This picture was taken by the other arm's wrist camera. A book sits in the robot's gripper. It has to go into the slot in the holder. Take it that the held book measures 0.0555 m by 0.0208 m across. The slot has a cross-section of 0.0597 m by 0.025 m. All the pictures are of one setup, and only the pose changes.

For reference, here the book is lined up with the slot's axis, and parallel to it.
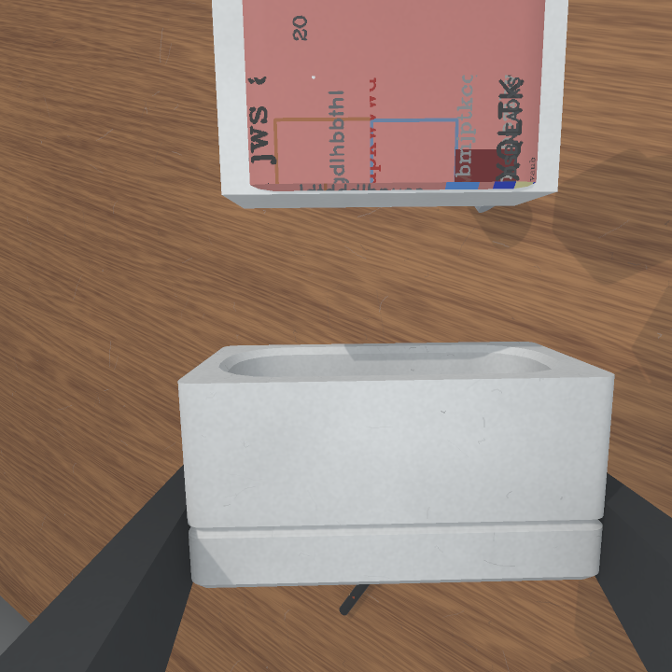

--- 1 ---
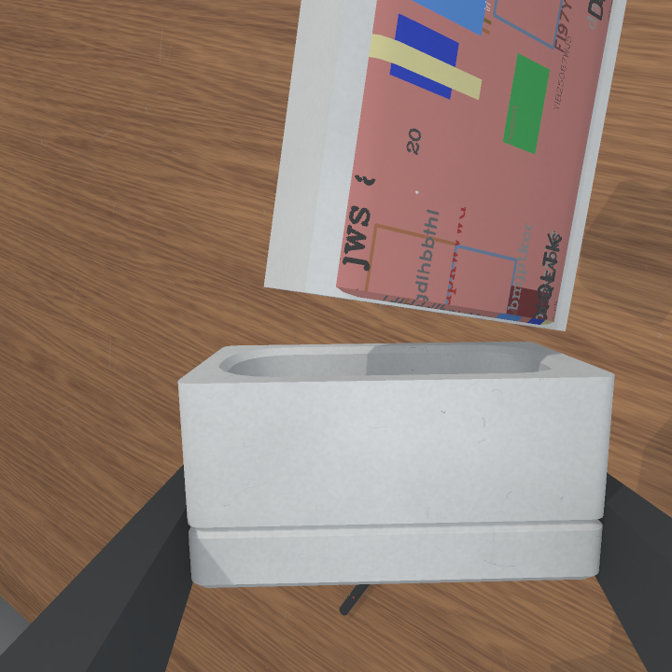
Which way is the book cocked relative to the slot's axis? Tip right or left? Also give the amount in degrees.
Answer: left, 8°

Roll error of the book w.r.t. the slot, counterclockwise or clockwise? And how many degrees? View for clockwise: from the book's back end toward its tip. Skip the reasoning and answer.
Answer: counterclockwise, 26°

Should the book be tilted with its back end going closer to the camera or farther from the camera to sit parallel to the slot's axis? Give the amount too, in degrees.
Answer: closer, 5°

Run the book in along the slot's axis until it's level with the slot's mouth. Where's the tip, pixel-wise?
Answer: [423, 360]

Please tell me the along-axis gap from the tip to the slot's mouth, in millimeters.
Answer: 9.3 mm

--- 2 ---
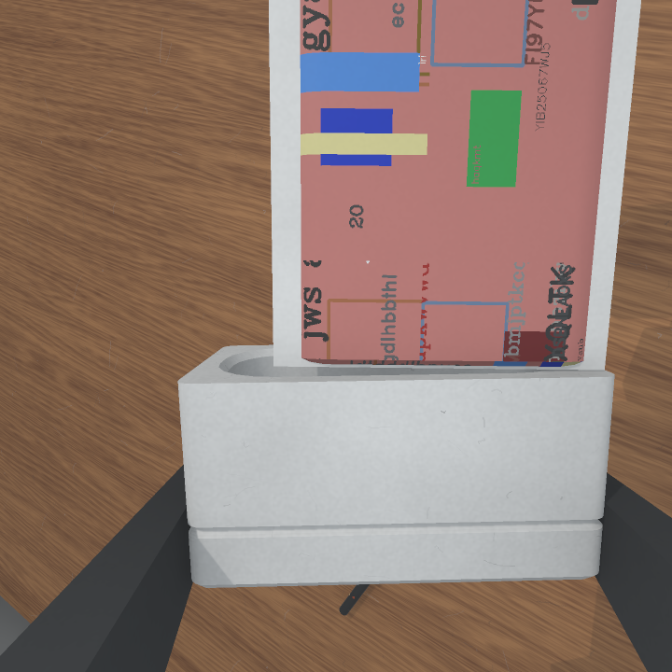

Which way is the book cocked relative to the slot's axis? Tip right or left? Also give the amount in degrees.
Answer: left, 1°

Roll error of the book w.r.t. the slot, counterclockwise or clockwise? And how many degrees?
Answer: clockwise, 1°

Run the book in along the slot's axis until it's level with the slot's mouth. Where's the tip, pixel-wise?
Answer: [431, 361]

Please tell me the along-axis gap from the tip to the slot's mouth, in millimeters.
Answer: 0.8 mm

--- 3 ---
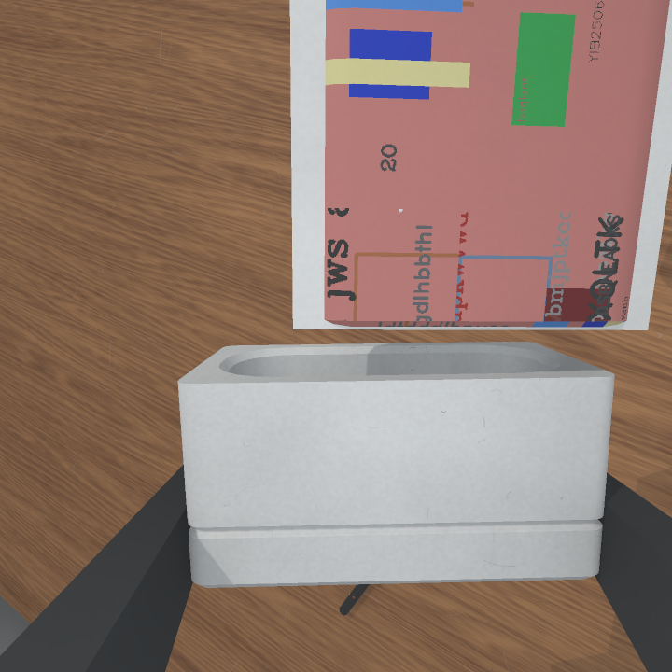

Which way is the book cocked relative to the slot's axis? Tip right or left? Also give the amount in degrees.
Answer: left, 2°

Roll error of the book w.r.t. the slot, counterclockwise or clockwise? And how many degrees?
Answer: counterclockwise, 2°

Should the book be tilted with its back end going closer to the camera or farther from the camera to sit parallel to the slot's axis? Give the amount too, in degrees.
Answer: farther, 2°

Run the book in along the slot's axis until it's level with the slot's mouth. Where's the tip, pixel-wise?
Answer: [458, 367]

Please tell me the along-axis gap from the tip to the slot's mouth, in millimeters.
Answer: 8.3 mm

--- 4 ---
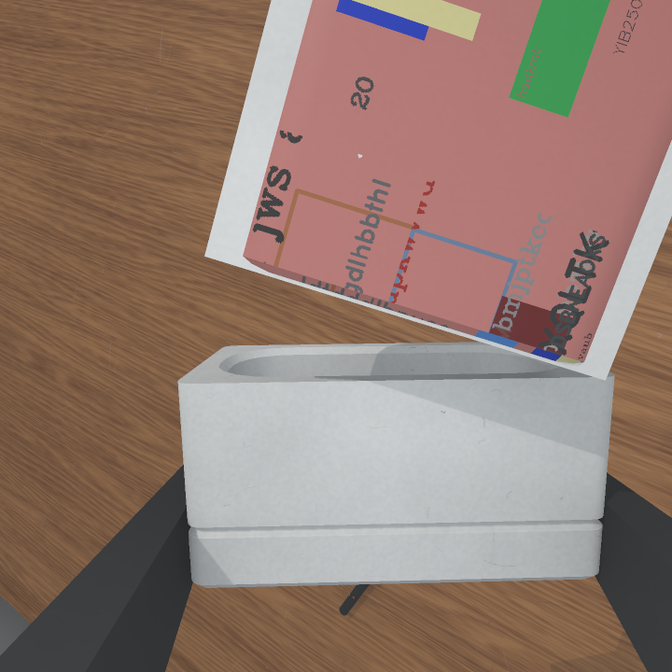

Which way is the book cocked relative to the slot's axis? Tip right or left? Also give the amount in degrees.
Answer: left, 18°

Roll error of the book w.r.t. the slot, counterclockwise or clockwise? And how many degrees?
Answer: clockwise, 1°

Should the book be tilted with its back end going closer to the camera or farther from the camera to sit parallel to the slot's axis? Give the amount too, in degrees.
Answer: closer, 2°

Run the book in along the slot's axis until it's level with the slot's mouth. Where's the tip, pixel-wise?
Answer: [403, 382]

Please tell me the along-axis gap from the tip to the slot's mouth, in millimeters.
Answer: 10.5 mm

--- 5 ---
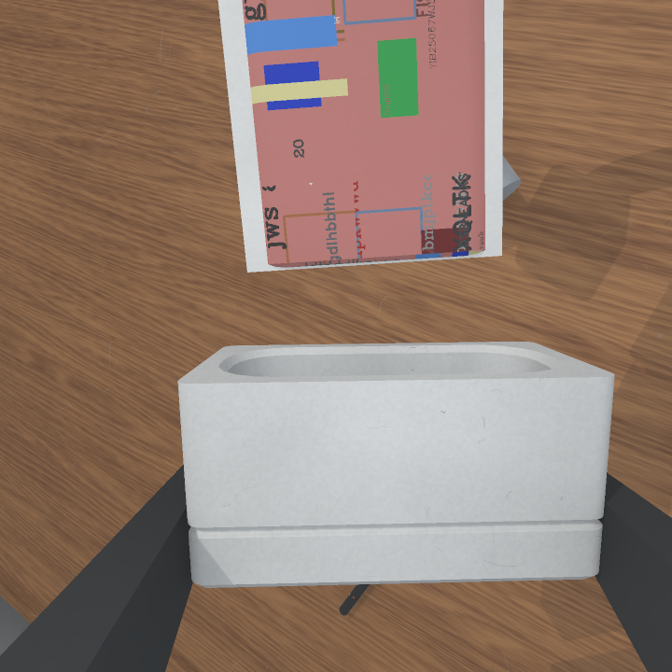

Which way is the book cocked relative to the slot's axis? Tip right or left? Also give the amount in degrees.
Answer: right, 3°

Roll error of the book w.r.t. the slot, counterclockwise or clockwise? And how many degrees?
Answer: clockwise, 2°

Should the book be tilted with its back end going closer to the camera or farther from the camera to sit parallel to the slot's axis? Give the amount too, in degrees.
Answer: farther, 3°

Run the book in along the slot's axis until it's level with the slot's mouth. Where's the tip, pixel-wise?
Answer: [374, 339]

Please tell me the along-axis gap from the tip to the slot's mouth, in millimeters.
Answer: 18.4 mm

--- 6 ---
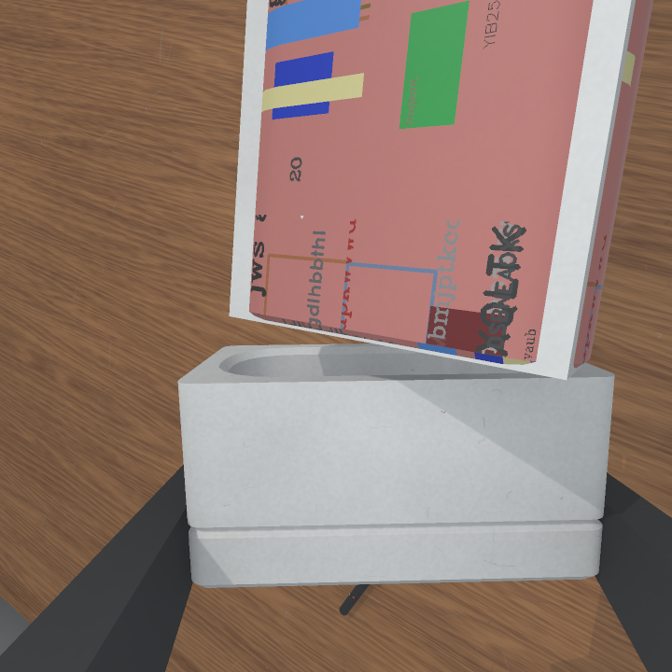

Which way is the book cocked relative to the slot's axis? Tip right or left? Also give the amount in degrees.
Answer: left, 6°

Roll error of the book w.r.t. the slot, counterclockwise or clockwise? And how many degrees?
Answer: clockwise, 34°

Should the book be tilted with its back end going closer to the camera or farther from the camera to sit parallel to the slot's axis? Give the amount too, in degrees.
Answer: closer, 1°

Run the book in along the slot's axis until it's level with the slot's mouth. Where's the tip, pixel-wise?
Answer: [395, 375]

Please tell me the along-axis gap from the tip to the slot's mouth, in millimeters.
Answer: 6.2 mm

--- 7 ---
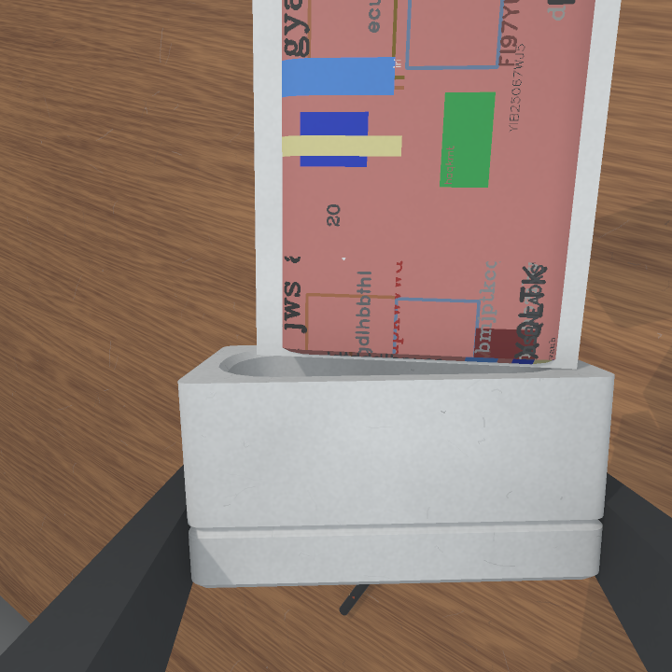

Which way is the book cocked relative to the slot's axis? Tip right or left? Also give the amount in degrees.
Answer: left, 2°

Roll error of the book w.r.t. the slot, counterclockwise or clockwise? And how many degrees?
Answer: clockwise, 7°

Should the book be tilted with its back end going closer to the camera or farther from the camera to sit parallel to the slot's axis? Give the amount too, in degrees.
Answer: farther, 2°

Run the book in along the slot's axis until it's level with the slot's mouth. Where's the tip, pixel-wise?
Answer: [412, 357]

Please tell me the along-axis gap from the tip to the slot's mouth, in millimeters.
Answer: 1.5 mm
